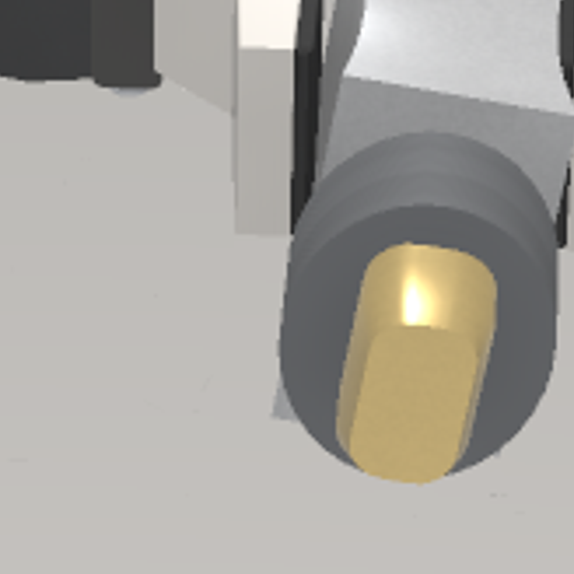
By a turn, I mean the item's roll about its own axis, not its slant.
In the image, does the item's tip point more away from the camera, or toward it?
Toward
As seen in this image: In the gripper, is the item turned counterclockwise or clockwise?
Clockwise
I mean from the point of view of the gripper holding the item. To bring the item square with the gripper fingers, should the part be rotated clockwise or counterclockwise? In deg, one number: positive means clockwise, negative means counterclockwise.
8
